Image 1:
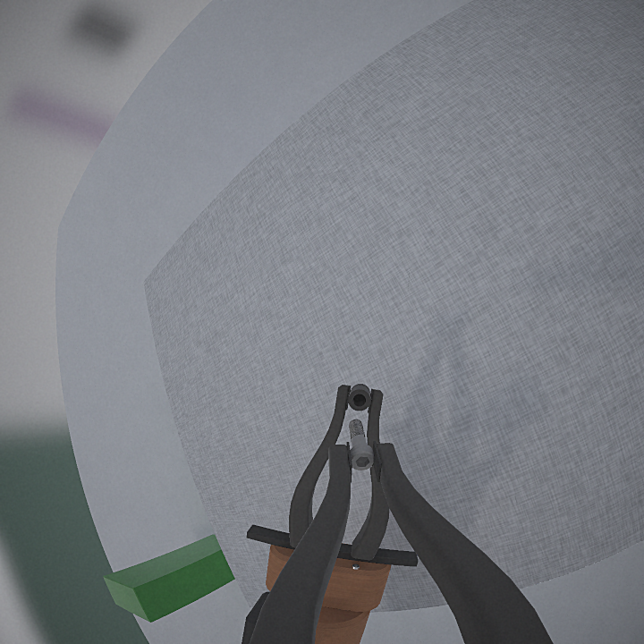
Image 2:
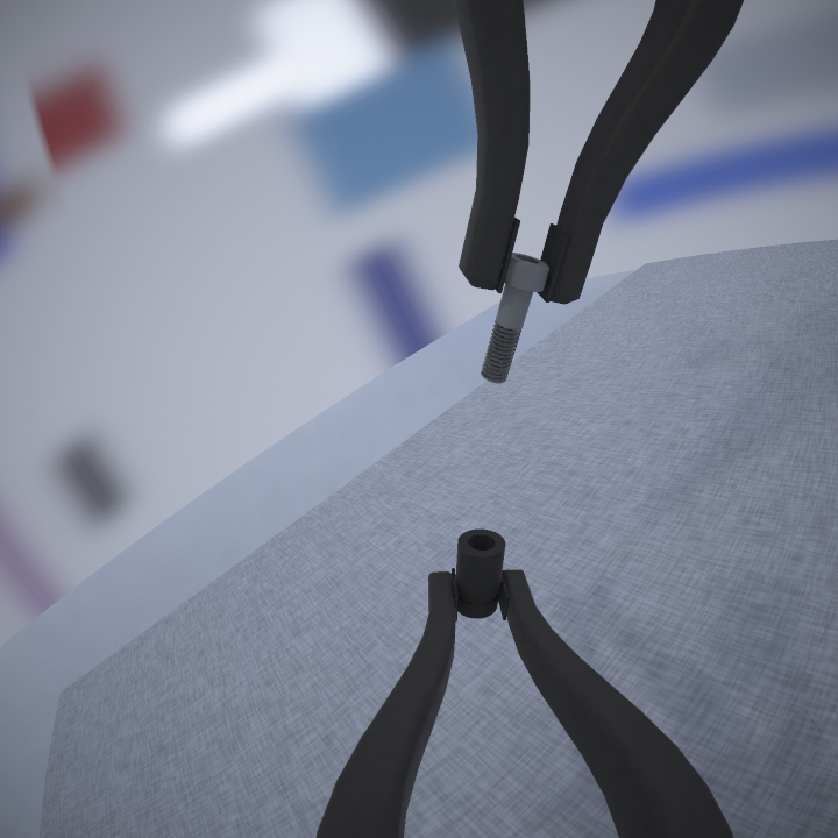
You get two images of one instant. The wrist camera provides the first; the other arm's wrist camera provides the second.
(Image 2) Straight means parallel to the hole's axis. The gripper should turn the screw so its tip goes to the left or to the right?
So the tip goes to the right.
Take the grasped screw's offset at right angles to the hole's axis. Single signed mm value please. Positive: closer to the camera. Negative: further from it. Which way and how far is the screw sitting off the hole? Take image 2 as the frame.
2
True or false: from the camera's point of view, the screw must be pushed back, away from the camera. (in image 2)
True
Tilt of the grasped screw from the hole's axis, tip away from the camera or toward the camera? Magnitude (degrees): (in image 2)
away, 13 degrees
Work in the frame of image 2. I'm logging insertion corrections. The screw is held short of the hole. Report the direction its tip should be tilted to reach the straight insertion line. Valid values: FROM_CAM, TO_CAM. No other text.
TO_CAM
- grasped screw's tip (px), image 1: [355, 424]
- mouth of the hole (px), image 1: [359, 400]
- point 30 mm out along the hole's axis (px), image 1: [357, 412]
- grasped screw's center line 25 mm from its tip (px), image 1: [362, 458]
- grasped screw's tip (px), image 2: [493, 376]
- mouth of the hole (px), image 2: [481, 542]
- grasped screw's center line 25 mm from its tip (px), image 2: [524, 268]
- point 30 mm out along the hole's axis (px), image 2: [489, 437]
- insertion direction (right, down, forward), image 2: [0.00, 0.94, 0.35]
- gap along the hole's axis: 45 mm
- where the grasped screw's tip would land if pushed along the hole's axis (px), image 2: [481, 546]
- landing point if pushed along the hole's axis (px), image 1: [358, 403]
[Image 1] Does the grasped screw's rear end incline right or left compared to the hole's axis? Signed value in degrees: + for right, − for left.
8
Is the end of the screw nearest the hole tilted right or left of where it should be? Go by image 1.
left
